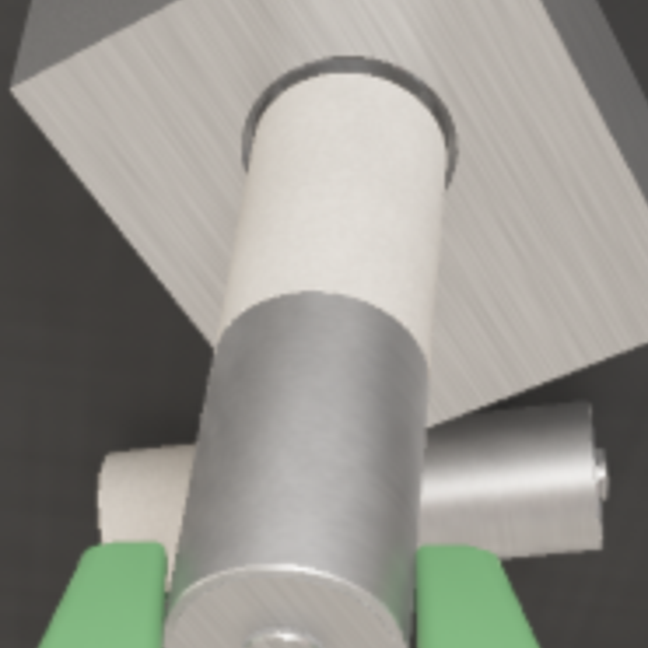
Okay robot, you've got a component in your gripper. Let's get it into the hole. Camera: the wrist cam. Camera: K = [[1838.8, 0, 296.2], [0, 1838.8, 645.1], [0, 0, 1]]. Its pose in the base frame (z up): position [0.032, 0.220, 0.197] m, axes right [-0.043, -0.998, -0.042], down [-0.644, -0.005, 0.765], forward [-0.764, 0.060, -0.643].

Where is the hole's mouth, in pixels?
(349, 152)
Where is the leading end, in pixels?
(349, 155)
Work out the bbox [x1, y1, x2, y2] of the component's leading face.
[254, 71, 446, 234]
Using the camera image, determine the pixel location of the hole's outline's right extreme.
(448, 155)
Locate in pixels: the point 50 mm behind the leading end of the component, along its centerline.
(306, 483)
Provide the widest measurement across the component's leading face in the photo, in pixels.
193 px
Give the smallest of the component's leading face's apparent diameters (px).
162 px
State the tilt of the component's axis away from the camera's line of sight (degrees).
36°
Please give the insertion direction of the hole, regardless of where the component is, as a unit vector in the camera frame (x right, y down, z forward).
[0.04, -0.77, 0.64]
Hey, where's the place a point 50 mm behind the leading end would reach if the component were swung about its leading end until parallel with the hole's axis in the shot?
(336, 482)
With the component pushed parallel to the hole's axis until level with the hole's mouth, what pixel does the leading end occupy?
(349, 152)
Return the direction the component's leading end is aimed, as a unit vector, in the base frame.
[0.01, -0.05, -1.00]
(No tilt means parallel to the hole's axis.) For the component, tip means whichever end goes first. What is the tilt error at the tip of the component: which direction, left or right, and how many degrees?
Right, 3°
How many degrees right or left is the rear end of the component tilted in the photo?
3° left.
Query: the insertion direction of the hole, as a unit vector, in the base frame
[0.00, 0.00, -1.00]
